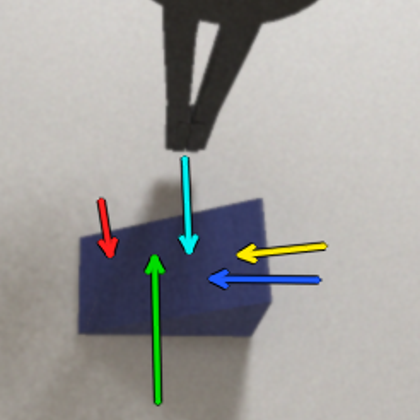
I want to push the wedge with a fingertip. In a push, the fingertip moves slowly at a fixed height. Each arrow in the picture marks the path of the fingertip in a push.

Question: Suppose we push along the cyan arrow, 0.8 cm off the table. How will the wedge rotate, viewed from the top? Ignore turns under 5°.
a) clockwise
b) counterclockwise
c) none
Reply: c

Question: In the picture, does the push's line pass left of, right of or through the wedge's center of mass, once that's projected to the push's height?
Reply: Through it

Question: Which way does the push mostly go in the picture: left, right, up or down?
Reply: down

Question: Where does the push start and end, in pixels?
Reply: From [184, 158] to [189, 250]
